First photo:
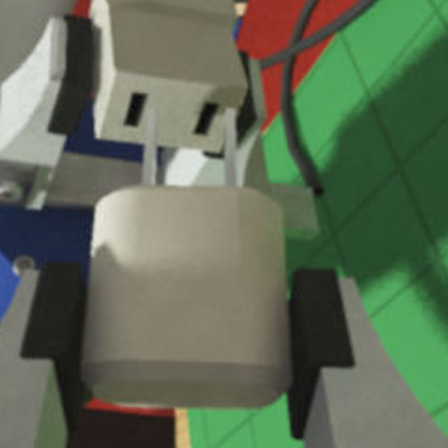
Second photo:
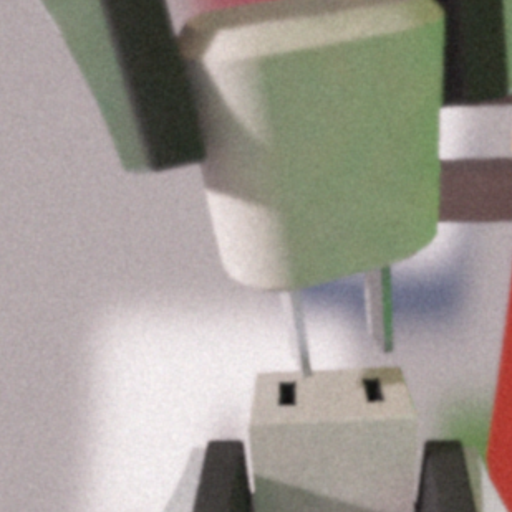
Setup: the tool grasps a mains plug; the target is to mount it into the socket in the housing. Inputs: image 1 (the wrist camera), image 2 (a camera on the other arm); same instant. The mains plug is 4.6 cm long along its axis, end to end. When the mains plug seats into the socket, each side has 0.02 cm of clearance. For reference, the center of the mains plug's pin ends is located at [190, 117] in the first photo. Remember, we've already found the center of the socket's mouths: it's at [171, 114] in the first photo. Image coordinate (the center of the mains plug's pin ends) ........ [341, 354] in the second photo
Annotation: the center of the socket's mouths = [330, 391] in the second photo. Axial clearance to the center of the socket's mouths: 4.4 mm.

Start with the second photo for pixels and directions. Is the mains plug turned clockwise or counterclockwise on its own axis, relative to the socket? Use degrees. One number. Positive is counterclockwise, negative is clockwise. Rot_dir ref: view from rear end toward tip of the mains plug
16

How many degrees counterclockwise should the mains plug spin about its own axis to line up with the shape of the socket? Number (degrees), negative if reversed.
-16

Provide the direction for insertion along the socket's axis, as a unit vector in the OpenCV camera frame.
[0.01, 0.90, 0.44]

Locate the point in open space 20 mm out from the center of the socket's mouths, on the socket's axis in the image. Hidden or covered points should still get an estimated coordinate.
[327, 260]

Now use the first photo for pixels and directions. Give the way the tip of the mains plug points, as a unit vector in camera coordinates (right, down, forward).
[0.04, -0.86, 0.51]

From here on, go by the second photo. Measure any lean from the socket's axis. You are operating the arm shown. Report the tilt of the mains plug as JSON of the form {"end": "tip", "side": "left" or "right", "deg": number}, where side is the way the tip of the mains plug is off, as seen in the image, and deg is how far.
{"end": "tip", "side": "right", "deg": 4}

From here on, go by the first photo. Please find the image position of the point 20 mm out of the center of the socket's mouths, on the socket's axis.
[186, 200]

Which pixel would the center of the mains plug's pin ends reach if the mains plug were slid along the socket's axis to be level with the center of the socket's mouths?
[187, 101]

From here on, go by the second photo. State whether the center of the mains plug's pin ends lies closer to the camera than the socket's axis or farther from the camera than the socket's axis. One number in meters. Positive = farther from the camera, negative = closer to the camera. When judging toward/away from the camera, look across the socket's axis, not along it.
0.0035

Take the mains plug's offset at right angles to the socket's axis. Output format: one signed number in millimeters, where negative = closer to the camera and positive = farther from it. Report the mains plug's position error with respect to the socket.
3.5

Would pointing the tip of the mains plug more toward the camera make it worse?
No

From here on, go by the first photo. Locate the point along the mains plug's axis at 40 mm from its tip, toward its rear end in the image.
[186, 353]

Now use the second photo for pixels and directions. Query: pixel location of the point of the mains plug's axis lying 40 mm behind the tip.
[312, 66]

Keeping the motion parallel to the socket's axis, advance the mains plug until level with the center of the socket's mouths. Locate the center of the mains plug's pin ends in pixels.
[342, 380]

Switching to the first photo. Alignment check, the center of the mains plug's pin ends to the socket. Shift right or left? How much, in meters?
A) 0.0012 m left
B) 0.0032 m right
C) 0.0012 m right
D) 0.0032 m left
D
